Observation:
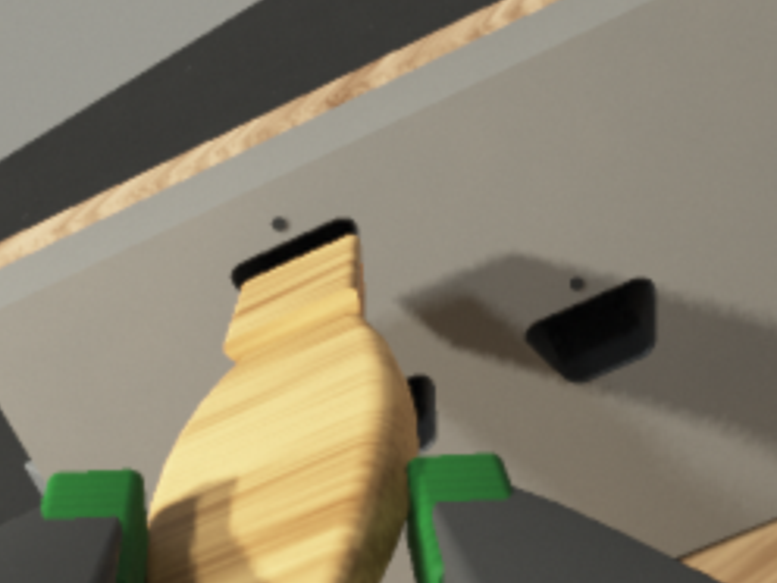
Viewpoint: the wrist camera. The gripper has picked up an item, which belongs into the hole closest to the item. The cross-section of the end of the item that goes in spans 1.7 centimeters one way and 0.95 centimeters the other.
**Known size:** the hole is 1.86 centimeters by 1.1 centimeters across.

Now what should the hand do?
Swing the item's tail end 4° right and 3° away from the camera, pivoting on its tip. Move the item 1.0 mm left and 3.1 mm away from the camera. Then guide it straight in.
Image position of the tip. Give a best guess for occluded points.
[313, 288]
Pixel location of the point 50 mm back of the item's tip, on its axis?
[290, 432]
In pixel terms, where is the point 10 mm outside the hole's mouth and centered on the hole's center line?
[307, 300]
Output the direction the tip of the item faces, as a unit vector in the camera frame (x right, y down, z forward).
[0.10, -0.31, 0.95]
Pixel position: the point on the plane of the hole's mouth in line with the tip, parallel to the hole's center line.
[310, 255]
